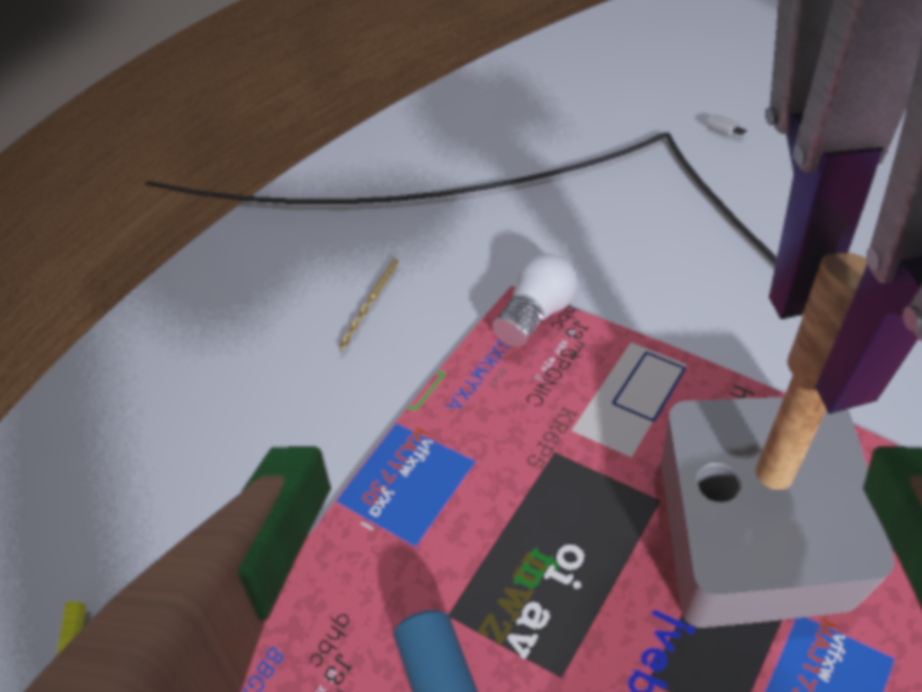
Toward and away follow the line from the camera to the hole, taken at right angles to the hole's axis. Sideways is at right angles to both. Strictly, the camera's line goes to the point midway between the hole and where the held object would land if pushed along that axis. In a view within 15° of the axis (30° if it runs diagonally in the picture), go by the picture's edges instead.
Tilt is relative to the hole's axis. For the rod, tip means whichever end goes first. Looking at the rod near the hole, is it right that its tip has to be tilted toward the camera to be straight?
No

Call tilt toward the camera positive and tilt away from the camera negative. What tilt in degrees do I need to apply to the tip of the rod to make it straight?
-10.2°

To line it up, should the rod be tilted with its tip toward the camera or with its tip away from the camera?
Tilt it 10.2° with its tip away from the camera.

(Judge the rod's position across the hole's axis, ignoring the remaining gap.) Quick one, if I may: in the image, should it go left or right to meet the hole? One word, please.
left

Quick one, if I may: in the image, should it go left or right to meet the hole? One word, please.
left
